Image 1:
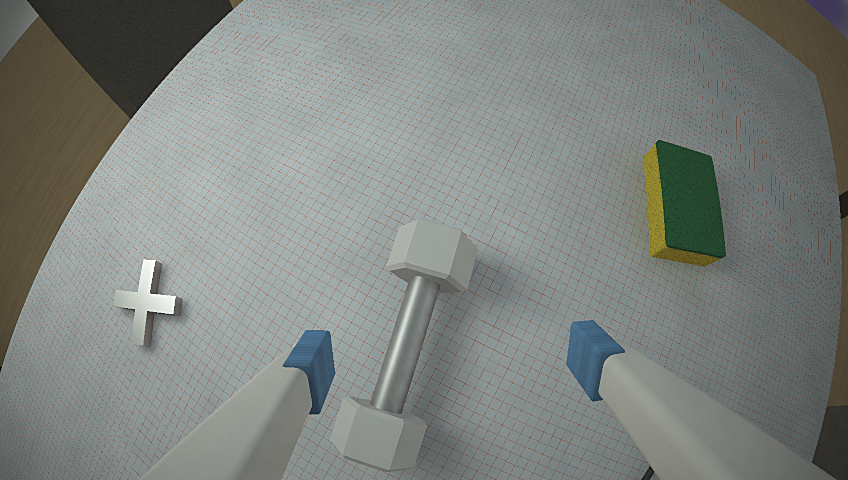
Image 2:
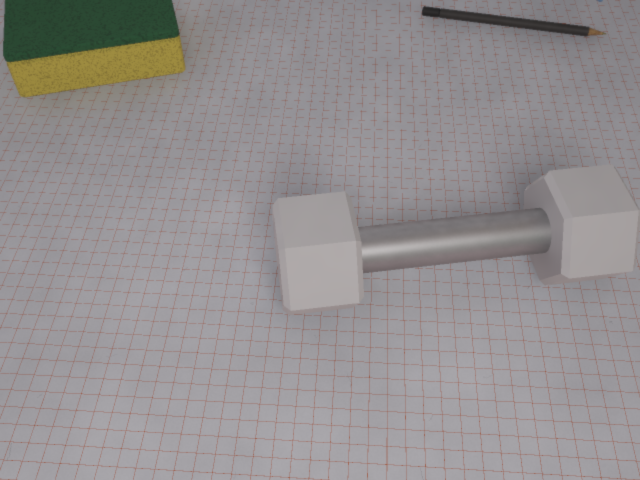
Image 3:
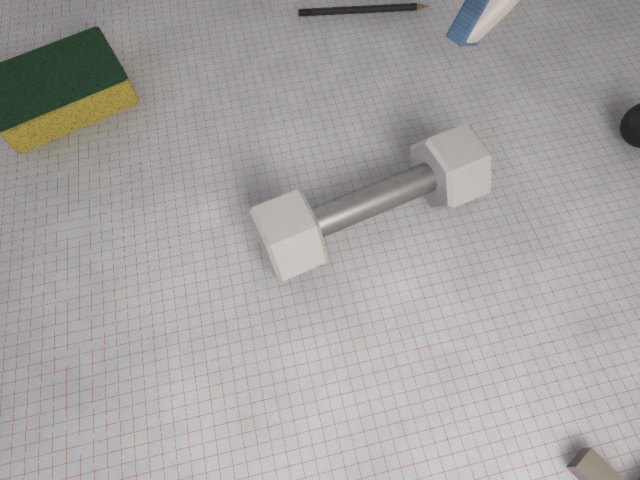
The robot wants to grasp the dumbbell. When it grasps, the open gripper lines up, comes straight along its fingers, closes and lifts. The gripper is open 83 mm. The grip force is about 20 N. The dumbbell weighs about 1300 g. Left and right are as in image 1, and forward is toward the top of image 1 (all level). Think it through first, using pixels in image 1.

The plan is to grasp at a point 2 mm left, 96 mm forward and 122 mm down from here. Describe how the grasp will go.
Open fingertips: (377, 224) and (492, 221)
Their height above the table: 58 mm
Way in: clear.
The fingers overlap it by 1 mm from their tips.
They meet a corner or a slope.
That's too steep for friction to hold.
Answer: It slips out of the fingers as they lift.
